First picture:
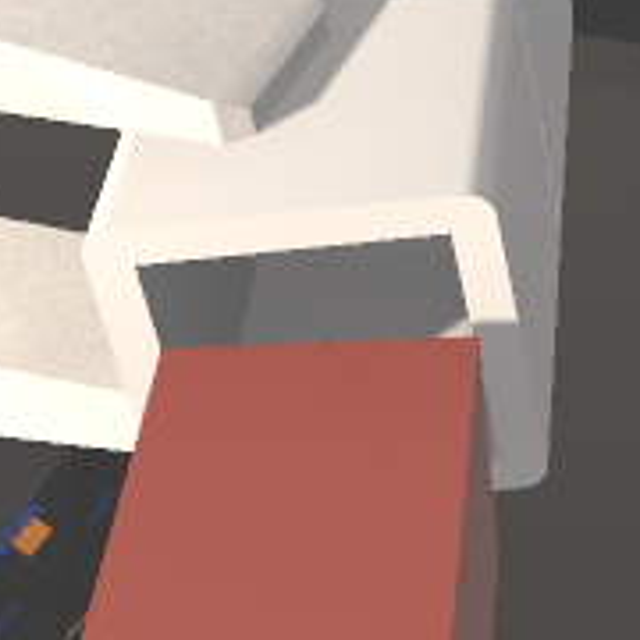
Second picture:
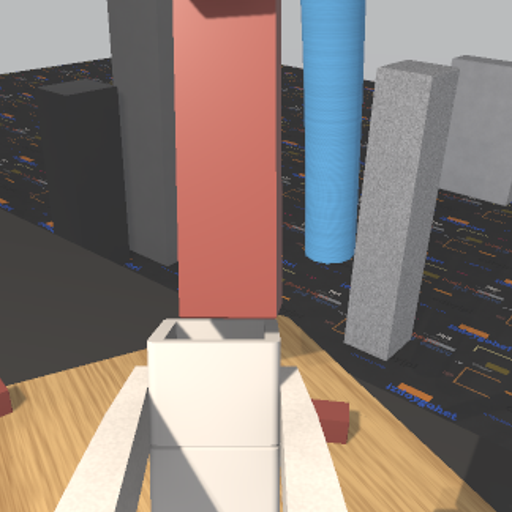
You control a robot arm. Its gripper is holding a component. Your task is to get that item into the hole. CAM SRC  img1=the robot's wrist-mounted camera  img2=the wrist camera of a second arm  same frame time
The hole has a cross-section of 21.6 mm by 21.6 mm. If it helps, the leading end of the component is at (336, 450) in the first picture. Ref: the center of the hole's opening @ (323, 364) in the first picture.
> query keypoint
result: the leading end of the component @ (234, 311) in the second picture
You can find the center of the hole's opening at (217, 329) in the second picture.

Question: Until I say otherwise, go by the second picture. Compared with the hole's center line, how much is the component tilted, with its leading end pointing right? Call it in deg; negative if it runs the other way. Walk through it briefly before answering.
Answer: Leading end at (234, 311)
50 mm back along its center line: (231, 88)
If it were straight, that would be at (233, 87)
The difference has a component of 1.5 px left
At about 4.54 px/mm, that's 1.5 / 4.54 = 0.3 mm
Its back end leans asin(0.3 / 50) = 0° that way
=> 0
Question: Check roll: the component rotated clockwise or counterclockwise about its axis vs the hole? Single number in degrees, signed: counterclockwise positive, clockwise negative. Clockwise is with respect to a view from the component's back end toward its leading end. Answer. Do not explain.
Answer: -5
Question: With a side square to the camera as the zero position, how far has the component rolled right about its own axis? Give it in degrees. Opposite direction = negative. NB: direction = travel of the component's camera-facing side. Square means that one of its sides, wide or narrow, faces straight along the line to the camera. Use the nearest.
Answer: -7
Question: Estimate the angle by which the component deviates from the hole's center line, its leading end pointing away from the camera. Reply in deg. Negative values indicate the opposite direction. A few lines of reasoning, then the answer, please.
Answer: If it were straight, the component would be seen about 81° from end-on
It's seen about 81° from end-on
Its back end leans 81 - 81 = 0°
=> 0
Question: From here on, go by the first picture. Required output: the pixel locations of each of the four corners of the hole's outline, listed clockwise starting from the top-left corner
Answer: (134, 265), (450, 233), (500, 457), (204, 487)
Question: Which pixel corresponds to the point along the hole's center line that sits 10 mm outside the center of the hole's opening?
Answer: (300, 486)
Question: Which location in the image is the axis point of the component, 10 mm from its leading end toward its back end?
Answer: (315, 579)
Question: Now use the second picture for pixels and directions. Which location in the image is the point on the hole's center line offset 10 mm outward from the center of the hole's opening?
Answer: (217, 286)
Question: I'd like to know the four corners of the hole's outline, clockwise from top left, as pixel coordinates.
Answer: (176, 321), (264, 321), (265, 339), (163, 339)
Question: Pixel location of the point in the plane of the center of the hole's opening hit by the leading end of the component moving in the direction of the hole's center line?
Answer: (234, 328)
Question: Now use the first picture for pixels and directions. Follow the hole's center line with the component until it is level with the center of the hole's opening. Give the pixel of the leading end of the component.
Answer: (344, 402)
